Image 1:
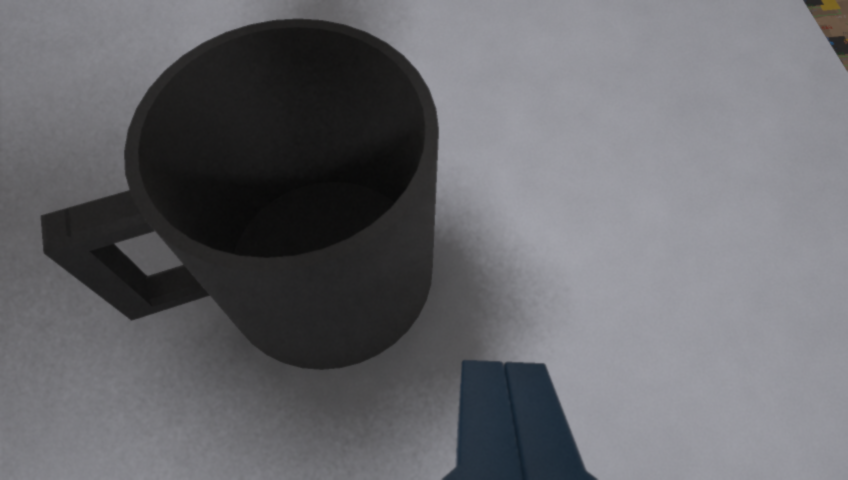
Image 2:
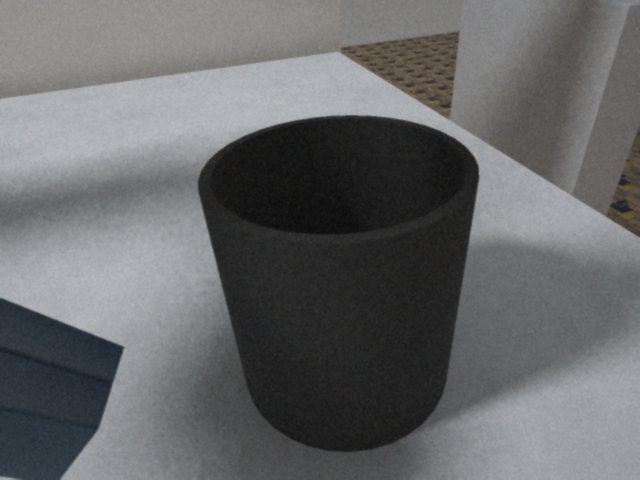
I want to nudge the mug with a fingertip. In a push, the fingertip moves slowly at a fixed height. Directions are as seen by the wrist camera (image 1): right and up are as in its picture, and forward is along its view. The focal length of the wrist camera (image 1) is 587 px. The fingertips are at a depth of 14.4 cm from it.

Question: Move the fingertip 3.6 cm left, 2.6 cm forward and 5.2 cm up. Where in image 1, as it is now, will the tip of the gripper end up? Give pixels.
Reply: [365, 196]

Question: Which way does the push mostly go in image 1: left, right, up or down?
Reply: up

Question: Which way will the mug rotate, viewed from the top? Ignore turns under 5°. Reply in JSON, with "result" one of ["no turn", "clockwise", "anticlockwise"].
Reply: {"result": "anticlockwise"}
